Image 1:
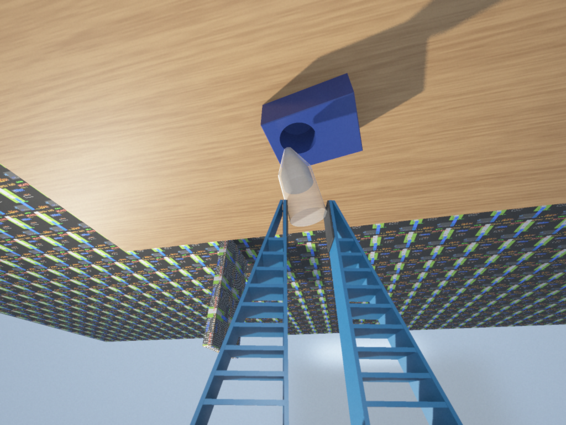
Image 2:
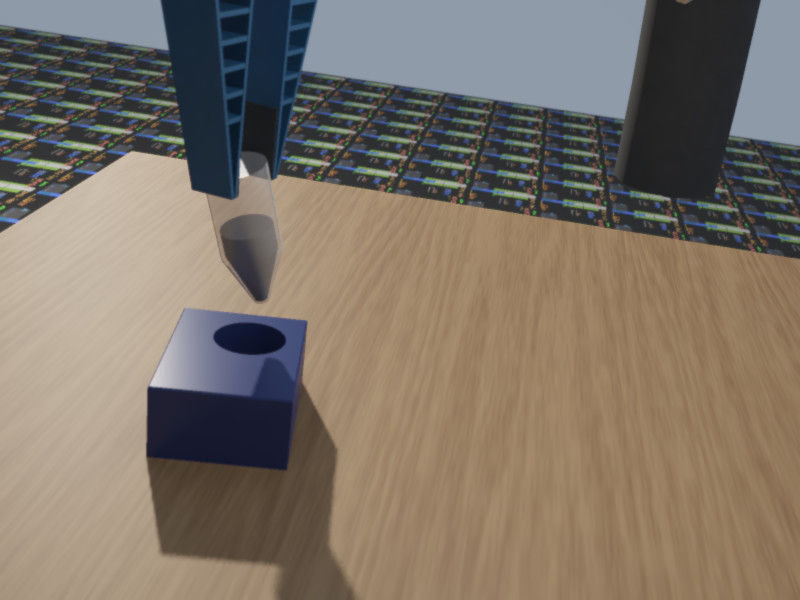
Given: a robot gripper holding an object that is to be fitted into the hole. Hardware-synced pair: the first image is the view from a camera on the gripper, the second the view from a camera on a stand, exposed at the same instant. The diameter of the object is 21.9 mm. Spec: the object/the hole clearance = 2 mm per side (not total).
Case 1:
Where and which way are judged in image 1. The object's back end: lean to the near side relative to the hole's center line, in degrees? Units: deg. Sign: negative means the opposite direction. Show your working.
If it were straight, the object would be seen about 38° from end-on
It's seen about 48° from end-on
Its back end leans 48 - 38 = 10° to the far side, so its tip points to the near side
Answer: -10

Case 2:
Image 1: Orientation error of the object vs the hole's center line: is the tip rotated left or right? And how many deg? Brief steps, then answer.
Tip at (287, 150)
50 mm back along its center line: (307, 213)
If it were straight, that would be at (289, 207)
The difference has a component of 18.2 px right
At about 1.77 px/mm, that's 18.2 / 1.77 = 10.3 mm
Its back end leans asin(10.3 / 50) = 12° that way, so its tip points left
Answer: Left, 12°

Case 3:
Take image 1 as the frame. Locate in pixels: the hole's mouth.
(297, 139)

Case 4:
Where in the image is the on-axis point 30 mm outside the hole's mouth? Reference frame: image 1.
(299, 167)

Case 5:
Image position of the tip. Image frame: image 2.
(261, 299)

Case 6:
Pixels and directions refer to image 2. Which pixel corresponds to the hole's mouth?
(249, 338)

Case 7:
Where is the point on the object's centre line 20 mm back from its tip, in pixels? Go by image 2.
(251, 251)

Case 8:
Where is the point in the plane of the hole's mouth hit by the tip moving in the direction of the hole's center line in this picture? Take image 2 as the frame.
(259, 330)

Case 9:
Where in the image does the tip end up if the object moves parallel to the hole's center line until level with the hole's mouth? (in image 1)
(287, 139)

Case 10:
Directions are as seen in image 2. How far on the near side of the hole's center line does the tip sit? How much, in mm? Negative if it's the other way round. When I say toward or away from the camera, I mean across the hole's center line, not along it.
-6.5

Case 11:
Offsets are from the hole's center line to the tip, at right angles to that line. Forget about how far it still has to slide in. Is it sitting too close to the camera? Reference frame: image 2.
No
